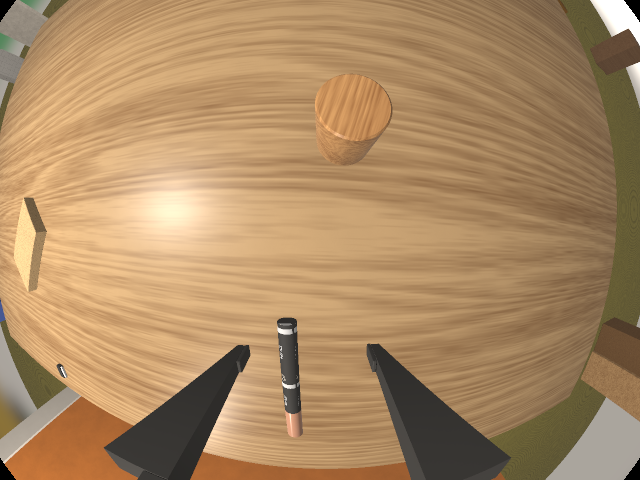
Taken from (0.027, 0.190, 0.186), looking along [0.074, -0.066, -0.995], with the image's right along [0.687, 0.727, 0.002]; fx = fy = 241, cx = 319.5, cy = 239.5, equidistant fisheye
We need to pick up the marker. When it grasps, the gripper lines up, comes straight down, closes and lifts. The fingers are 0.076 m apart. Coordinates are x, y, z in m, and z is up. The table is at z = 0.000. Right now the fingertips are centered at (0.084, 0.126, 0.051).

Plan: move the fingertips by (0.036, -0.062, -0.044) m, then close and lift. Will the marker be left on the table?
No.

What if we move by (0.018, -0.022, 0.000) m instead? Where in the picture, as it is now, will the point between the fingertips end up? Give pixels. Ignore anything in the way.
(303, 384)

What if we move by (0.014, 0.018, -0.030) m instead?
(339, 328)
